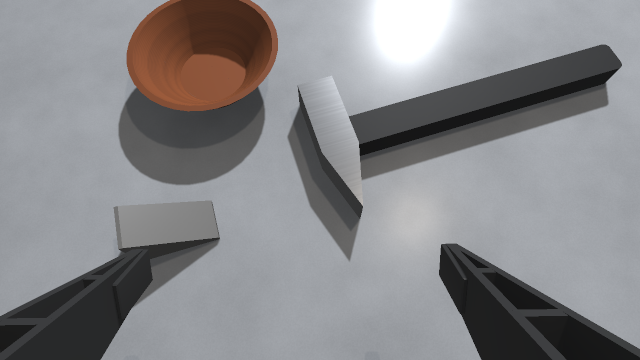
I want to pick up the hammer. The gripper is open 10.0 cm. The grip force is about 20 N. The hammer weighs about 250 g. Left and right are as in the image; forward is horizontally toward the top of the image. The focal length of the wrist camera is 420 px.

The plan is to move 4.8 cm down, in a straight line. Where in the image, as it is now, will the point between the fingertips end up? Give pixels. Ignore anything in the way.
[302, 284]

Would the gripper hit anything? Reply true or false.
false
